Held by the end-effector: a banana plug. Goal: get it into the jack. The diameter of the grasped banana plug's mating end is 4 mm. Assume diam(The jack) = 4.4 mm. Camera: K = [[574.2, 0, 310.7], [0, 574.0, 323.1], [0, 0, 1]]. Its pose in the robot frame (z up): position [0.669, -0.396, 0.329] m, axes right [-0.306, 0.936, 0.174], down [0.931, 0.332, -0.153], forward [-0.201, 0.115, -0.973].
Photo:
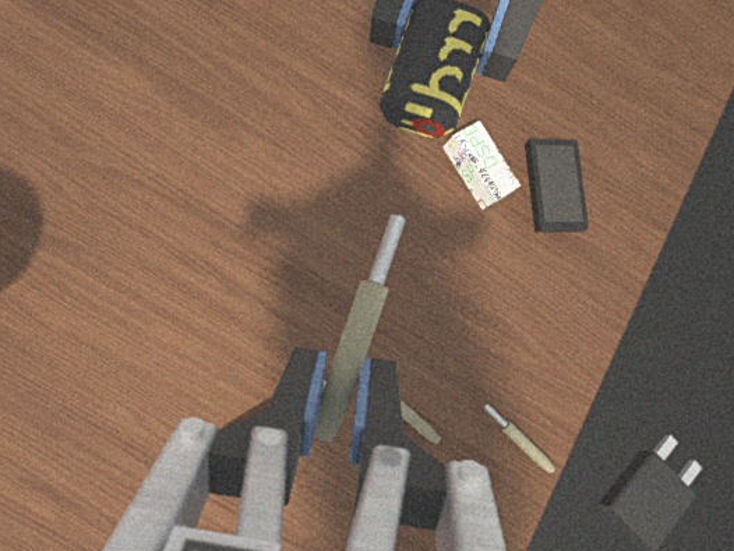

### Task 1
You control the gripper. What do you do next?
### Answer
It's lined up and straight, so push it straight in.
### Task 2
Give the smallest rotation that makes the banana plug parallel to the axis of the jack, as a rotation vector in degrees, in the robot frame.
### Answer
[0, 0, 0]
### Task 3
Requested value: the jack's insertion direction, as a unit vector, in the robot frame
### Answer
[-0.99, 0.00, 0.16]
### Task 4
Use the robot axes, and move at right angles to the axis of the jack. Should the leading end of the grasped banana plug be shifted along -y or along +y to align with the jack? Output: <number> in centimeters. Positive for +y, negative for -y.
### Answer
0.0
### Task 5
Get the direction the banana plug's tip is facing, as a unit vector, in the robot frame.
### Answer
[-0.99, 0.00, 0.16]
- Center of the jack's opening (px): (428, 127)
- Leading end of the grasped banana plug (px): (398, 216)
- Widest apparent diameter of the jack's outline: 18 px
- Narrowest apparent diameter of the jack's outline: 8 px
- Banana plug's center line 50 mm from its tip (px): (331, 410)
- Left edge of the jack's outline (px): (420, 125)
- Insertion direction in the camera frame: [0.33, -0.94, 0.05]
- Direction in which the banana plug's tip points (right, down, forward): [0.33, -0.94, 0.05]
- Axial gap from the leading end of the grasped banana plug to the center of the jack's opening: 2.3 cm
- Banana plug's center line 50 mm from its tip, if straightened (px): (331, 410)
